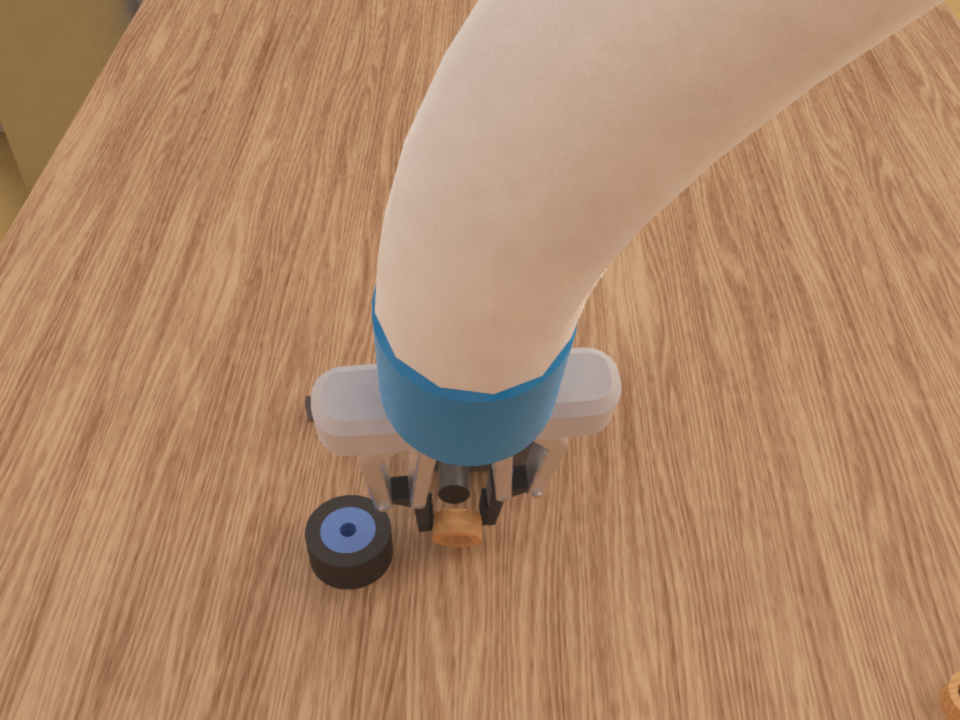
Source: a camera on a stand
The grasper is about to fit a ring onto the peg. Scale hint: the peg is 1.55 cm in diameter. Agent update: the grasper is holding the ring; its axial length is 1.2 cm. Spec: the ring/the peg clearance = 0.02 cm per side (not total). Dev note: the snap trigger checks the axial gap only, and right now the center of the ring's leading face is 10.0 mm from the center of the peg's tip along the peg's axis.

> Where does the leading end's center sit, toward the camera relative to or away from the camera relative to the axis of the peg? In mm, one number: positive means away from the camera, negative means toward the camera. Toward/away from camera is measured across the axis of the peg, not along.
3.9
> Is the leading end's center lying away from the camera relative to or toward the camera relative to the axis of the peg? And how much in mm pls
Away, 3.9 mm
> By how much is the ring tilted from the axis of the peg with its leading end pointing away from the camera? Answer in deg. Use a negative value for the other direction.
-17
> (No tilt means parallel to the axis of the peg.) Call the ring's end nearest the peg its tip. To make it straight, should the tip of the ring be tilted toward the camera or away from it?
The tip should be tilted 17° away from the camera.
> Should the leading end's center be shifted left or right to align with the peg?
Left
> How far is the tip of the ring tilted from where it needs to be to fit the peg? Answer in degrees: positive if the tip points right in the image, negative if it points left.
+2°
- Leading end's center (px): (457, 516)
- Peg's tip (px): (454, 494)
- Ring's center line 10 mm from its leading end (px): (456, 536)
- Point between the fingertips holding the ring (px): (456, 517)
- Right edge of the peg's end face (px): (469, 494)
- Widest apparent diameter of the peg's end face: 32 px
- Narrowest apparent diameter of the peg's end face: 19 px
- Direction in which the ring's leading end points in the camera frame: [0.04, -0.89, 0.46]
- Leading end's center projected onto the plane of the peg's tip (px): (457, 499)
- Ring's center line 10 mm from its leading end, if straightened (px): (457, 533)
